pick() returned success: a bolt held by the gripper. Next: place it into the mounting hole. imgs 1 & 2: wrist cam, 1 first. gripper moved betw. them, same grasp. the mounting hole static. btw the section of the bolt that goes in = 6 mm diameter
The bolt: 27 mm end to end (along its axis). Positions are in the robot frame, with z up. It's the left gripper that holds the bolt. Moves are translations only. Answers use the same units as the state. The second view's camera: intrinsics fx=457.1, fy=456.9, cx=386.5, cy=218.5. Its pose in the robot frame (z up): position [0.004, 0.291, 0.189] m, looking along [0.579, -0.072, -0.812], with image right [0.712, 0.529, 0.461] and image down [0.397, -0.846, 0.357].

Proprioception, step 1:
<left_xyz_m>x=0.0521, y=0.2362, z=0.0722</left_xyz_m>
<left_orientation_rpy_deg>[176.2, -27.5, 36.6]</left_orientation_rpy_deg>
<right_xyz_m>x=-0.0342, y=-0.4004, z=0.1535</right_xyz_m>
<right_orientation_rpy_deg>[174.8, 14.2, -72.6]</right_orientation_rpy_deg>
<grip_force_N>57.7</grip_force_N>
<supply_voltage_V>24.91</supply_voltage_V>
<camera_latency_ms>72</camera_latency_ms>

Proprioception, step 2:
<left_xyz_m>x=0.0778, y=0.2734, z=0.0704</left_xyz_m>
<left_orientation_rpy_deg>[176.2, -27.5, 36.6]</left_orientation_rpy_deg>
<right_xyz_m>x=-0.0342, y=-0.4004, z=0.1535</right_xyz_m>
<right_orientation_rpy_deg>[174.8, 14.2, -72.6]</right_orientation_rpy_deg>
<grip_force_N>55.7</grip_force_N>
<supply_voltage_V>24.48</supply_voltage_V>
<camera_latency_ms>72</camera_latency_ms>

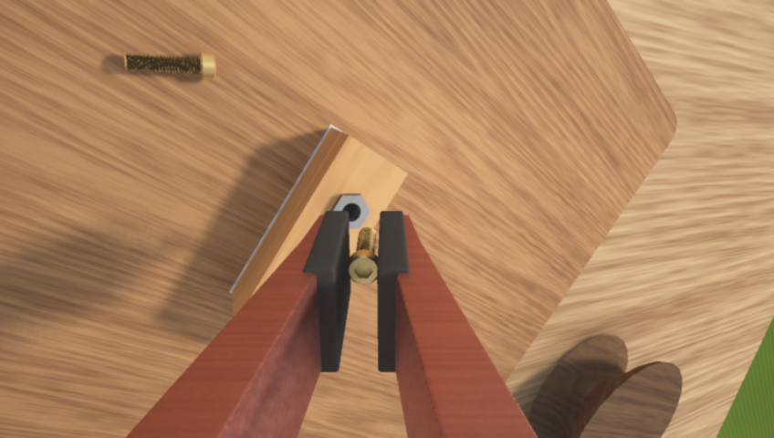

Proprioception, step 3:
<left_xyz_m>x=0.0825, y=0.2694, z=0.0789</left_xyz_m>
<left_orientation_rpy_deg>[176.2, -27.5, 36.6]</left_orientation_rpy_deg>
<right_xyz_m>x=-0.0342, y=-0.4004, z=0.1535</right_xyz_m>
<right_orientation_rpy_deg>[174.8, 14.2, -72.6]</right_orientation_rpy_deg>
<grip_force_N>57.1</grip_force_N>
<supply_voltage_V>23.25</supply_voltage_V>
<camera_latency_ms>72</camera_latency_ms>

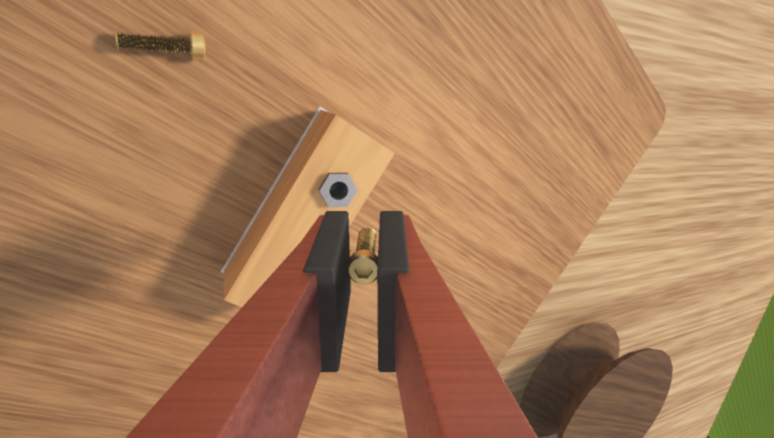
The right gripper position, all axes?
x=-0.0342, y=-0.4004, z=0.1535
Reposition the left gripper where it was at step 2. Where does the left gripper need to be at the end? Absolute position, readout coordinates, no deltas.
x=0.0778, y=0.2734, z=0.0704
